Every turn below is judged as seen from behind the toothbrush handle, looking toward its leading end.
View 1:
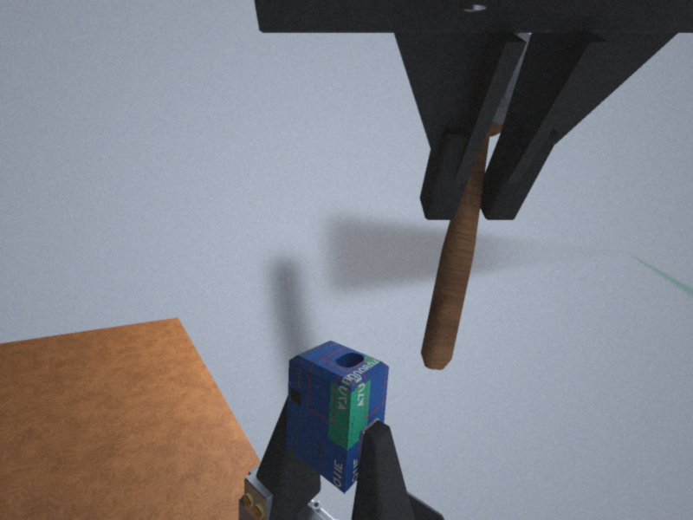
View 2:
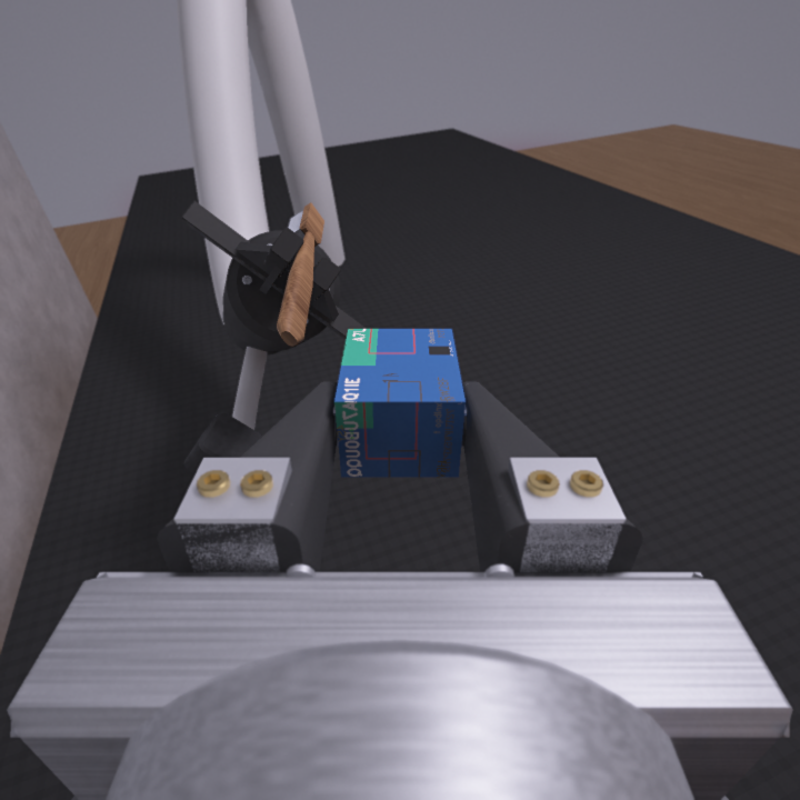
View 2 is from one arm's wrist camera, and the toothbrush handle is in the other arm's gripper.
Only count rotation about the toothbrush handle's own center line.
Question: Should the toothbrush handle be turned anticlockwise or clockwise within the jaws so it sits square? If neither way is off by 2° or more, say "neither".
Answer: Clockwise

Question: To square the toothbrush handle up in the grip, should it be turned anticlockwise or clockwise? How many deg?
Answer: 21° clockwise
